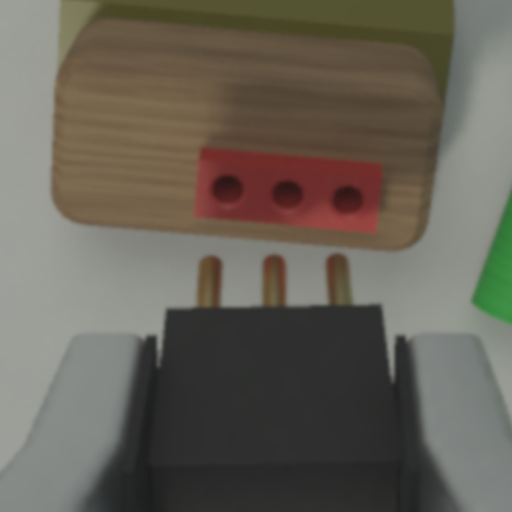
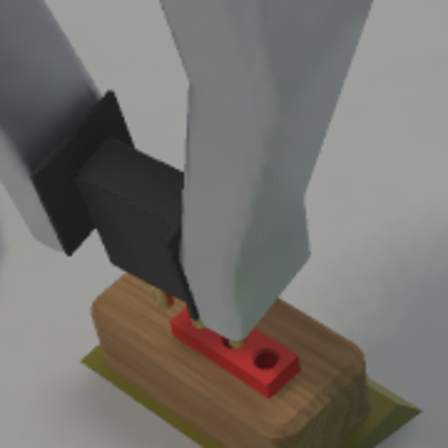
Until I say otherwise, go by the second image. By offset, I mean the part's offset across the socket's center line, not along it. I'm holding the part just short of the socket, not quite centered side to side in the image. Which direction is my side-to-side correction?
Rightward.

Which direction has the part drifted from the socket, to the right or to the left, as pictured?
It has drifted to the left.

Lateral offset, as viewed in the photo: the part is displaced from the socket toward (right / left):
Left

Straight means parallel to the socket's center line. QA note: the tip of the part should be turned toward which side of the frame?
Left

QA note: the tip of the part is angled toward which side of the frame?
Right

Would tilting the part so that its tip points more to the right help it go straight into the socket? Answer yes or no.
no

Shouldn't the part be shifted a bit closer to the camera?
No

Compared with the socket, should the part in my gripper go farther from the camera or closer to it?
It should go farther from the camera.

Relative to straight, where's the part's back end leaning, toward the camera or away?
It's leaning toward the camera.

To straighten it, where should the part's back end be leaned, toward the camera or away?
It should be leaned away from the camera.

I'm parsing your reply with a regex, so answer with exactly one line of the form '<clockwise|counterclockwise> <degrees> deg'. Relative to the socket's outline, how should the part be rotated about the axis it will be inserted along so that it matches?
clockwise 6 deg

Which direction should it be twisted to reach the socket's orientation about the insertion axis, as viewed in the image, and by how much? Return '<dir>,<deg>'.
clockwise,6

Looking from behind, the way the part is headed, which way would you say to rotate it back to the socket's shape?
Clockwise.
